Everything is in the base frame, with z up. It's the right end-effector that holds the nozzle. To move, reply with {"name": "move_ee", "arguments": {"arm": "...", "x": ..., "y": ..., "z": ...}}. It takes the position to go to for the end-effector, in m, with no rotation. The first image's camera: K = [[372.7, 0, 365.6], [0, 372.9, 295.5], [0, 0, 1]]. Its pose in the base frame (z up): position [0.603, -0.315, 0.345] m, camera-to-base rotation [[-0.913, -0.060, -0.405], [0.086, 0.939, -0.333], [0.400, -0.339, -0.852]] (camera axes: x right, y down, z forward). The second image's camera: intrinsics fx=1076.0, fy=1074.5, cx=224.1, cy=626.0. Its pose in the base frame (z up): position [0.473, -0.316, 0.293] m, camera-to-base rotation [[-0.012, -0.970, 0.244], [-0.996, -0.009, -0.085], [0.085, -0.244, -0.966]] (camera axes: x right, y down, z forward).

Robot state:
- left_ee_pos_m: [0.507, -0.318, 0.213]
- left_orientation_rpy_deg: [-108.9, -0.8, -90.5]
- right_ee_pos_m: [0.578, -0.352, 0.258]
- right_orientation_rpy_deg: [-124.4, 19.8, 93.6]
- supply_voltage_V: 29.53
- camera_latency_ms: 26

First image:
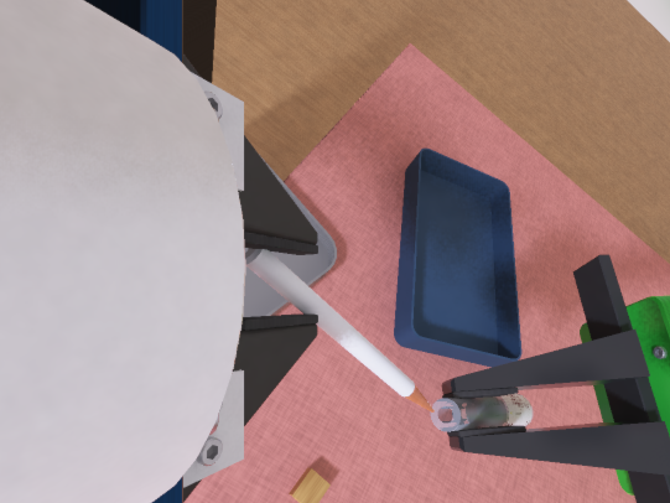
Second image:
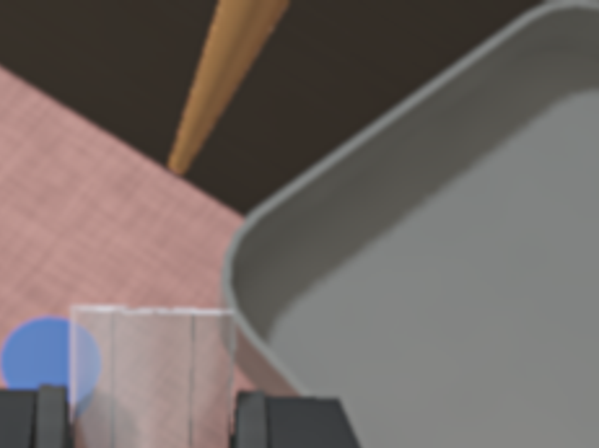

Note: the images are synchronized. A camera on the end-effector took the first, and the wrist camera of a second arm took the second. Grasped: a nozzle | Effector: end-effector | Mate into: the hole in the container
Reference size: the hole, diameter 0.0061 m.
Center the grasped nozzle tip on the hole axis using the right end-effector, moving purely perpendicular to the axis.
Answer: {"name": "move_ee", "arguments": {"arm": "right", "x": 0.578, "y": -0.351, "z": 0.258}}
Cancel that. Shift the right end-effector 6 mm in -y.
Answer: {"name": "move_ee", "arguments": {"arm": "right", "x": 0.578, "y": -0.358, "z": 0.258}}
